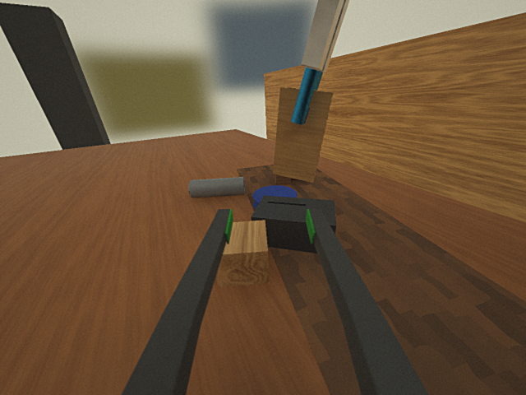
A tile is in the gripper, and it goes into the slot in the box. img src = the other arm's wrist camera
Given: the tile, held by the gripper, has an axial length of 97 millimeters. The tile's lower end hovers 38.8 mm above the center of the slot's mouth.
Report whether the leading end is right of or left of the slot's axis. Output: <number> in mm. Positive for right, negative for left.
9

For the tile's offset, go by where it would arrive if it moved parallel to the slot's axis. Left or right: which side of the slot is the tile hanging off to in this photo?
right

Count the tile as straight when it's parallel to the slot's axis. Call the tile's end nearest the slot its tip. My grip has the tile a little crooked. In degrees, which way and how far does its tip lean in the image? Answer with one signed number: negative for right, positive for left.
6°

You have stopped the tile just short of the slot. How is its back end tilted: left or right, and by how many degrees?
Right, 6°

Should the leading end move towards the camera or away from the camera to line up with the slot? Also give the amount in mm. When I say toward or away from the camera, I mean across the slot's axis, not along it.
Hard to tell from this view: probably between 4 mm towards and 9 mm away. I'd look again from closer, or from another side.

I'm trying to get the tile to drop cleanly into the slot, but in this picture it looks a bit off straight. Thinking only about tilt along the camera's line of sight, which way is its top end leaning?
Toward the camera

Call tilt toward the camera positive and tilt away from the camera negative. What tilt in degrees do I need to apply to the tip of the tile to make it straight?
+7°
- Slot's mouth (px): [286, 203]
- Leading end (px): [293, 177]
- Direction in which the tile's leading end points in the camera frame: [-0.05, 0.82, 0.57]
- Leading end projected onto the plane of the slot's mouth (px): [292, 204]
